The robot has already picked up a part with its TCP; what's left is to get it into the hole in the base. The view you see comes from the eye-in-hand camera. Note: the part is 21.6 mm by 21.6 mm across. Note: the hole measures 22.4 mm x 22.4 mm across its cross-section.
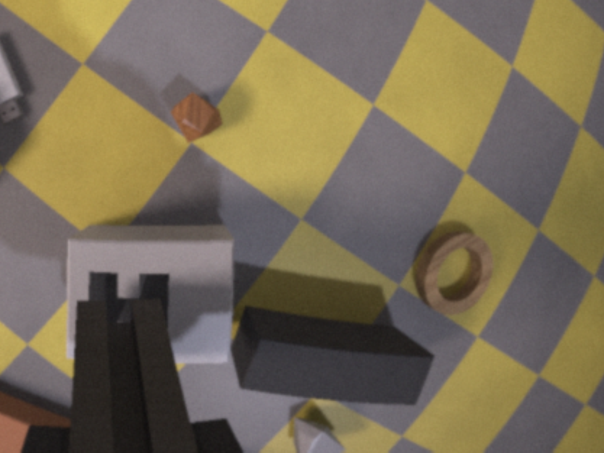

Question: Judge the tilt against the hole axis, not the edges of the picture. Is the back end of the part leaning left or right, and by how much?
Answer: Right, 14.6°
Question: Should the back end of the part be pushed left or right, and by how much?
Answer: Left, 14.6°
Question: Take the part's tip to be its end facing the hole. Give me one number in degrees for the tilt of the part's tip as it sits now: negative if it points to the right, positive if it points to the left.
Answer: +14.6°
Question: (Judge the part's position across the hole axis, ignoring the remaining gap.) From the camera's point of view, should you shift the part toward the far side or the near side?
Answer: The near side
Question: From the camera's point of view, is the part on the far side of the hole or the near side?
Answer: The far side
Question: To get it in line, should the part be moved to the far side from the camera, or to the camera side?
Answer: To the camera side, 4.9 mm.
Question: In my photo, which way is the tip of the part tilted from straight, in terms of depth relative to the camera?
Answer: Toward the camera
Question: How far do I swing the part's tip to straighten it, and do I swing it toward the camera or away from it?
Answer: 12.7°, away from the camera
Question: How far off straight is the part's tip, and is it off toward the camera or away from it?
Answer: 12.7°, toward the camera
